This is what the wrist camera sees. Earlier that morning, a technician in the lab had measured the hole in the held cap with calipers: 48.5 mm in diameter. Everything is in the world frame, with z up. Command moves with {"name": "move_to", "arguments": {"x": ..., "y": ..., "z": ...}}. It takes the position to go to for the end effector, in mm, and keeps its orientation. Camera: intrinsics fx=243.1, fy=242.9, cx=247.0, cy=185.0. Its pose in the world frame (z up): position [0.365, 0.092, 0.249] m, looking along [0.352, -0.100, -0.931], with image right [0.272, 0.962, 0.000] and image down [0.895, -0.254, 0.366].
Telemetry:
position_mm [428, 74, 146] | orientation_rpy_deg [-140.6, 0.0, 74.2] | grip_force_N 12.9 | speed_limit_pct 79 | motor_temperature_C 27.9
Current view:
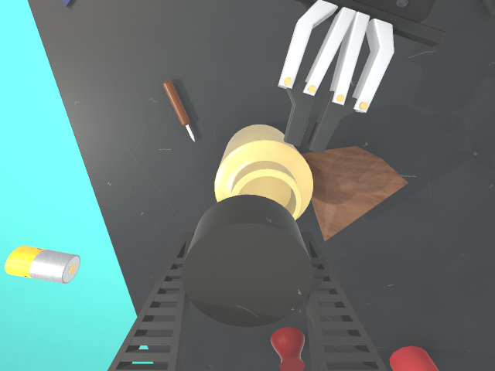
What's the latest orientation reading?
[-140.6, 0.0, 74.2]

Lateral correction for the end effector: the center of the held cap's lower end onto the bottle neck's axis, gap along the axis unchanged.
{"name": "move_to", "arguments": {"x": 429, "y": 86, "z": 146}}
